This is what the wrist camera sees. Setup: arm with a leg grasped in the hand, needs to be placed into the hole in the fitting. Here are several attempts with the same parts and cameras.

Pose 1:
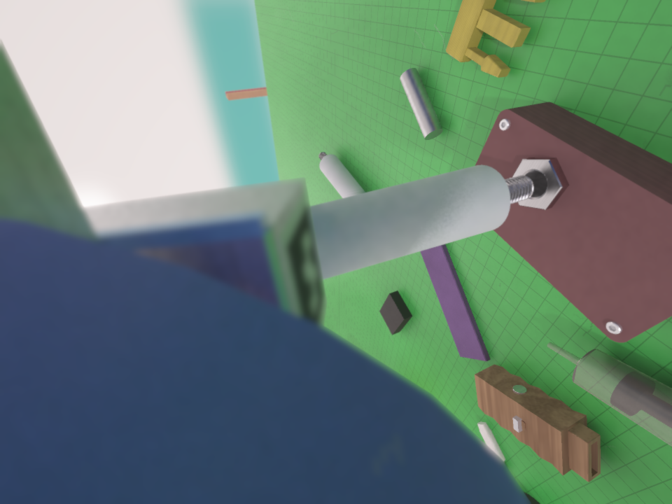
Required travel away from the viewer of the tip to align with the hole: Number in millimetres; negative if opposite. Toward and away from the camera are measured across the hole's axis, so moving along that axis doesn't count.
0.1

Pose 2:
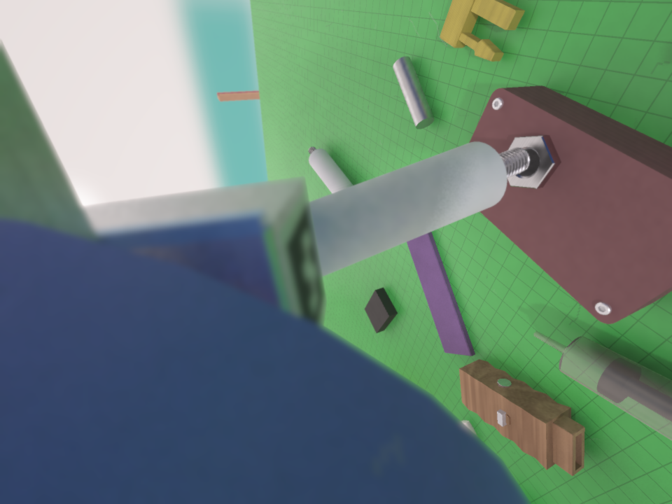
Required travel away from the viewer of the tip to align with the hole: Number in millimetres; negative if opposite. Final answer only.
0.3

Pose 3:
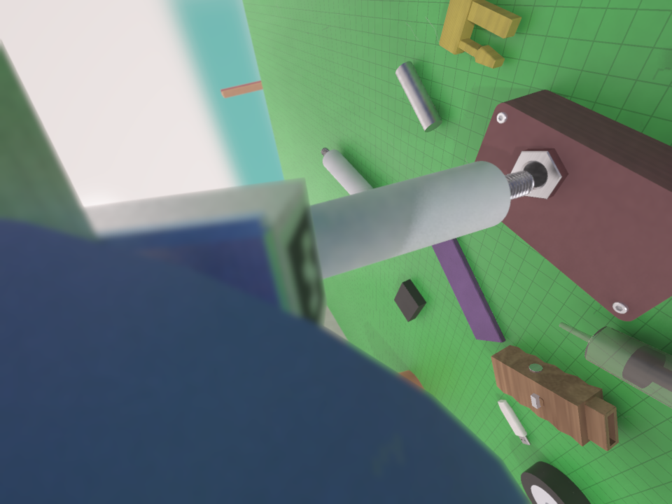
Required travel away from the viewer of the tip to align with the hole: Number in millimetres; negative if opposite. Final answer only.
3.5

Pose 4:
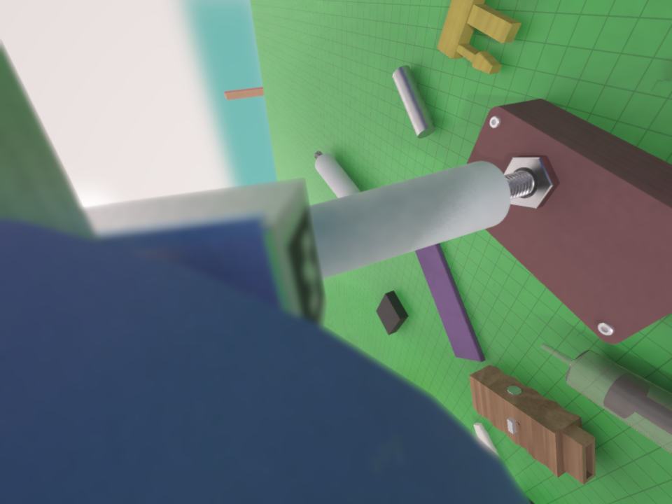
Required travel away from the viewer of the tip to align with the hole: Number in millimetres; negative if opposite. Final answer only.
0.0

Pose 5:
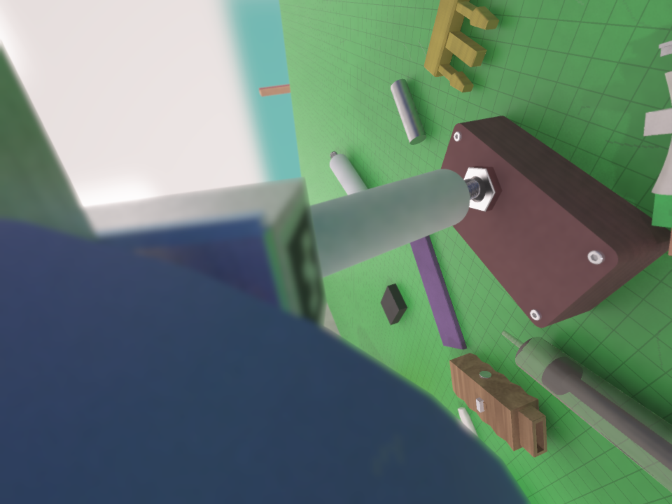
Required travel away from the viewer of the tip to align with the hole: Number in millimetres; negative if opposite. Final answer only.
-1.3

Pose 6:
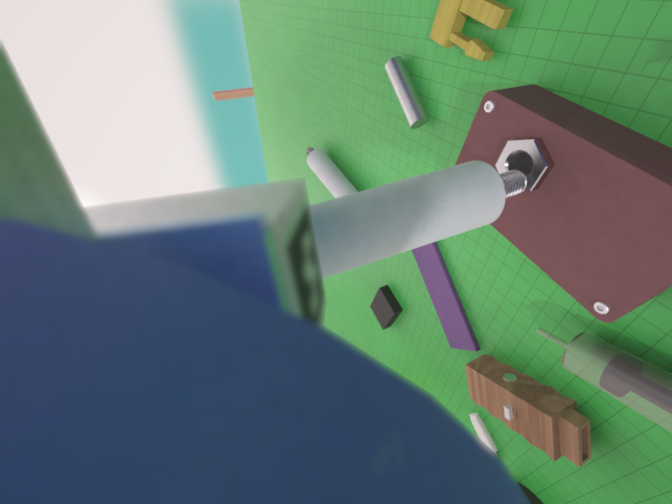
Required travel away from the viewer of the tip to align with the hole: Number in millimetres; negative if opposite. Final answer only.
-1.8

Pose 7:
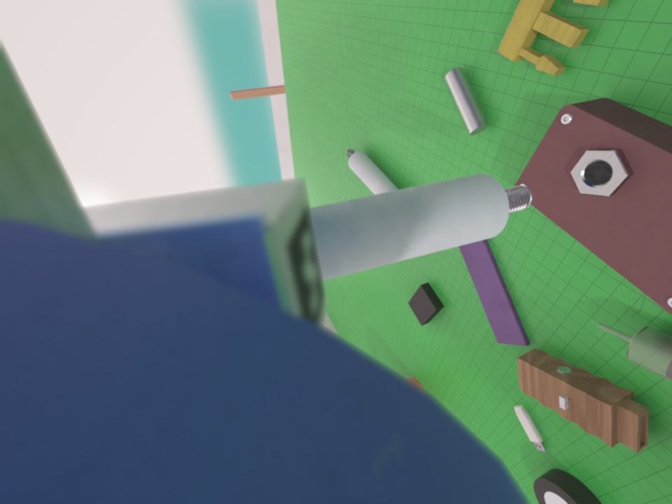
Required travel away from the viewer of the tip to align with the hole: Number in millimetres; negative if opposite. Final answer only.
-1.9
